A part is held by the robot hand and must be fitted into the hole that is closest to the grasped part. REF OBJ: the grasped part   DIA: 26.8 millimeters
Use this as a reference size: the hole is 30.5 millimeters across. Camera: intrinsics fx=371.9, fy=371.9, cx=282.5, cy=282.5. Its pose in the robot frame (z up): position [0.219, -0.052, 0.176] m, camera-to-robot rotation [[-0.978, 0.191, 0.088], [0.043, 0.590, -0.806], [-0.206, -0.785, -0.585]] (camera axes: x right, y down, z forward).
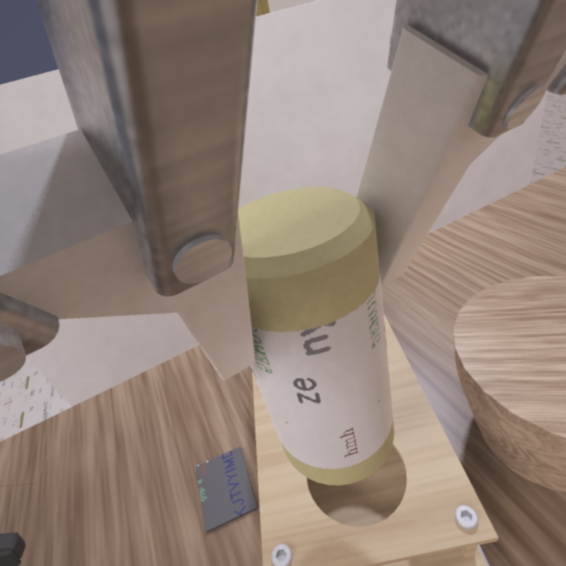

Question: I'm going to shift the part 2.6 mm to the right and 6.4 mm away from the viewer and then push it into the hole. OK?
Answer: Yes. It's already straight, so go ahead.

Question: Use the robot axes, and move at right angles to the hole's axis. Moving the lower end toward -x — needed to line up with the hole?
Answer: yes

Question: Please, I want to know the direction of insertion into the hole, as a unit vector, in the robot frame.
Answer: [0.00, 0.00, -1.00]

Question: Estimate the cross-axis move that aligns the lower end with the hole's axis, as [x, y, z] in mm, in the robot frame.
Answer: [-2.5, -6.4, 0.0]

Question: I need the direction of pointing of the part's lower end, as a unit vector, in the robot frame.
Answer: [-0.01, 0.03, -1.00]

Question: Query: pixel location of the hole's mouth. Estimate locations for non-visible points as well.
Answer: [354, 471]

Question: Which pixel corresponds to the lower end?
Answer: [337, 432]

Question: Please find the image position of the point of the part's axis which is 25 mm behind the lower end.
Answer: [320, 362]

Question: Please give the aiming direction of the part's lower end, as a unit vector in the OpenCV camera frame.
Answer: [0.22, 0.80, 0.56]

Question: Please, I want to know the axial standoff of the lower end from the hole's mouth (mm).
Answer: 32.8

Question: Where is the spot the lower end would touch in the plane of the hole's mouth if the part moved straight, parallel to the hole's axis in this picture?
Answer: [350, 494]
